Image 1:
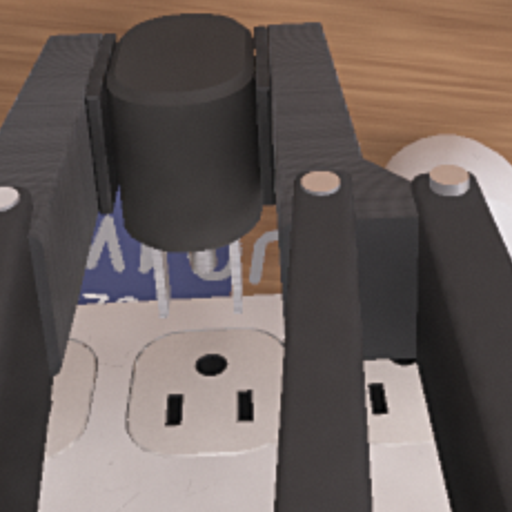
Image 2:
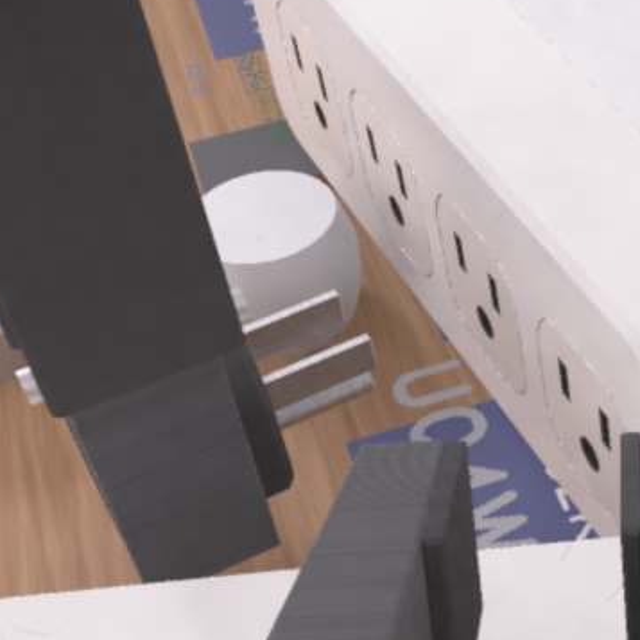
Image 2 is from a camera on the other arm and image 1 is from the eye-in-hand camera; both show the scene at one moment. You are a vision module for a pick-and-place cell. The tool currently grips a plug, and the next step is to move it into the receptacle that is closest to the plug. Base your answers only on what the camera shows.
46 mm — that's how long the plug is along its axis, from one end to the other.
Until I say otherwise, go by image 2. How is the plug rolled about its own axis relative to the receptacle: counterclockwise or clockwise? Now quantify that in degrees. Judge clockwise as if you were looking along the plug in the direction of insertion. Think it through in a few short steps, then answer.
Across its tip, its midline runs from (353,313) to (372,386)
Matched to the receptacle, that would run from (353,313) to (372,386)
So it's rolled about 0°
So: 0°

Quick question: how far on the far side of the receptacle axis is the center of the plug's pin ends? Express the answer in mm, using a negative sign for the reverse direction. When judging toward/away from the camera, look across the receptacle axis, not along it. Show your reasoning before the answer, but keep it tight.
Image 2: tip at (363,350), receptacle at (480,296)
Image 1: tip at (203,287), receptacle at (210,387)
Let g be the gap along the axis, d the offset away from image 2's camera, and s the offset downward in image 2
s ≈ 0.9 mm
In image 2 it looks 21.1 mm out along the axis: 0.97 g + 0.26 d = 21.1
In image 1 it looks 0.2 mm across the axis (right is positive): 0.79 d - 0.61 s = 0.2
Solving: g = 21.5 mm, d = 0.9 mm
So: 0.9

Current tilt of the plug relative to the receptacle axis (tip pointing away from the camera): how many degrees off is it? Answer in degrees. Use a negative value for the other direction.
0
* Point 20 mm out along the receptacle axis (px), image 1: (203,299)
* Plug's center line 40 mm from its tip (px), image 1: (184,84)
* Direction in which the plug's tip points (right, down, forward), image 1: [0.05, 0.92, 0.38]
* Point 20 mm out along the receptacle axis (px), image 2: (371,341)
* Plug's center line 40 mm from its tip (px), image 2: (126,451)
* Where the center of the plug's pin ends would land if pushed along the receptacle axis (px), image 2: (481,302)
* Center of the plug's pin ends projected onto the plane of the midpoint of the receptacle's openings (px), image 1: (211,382)
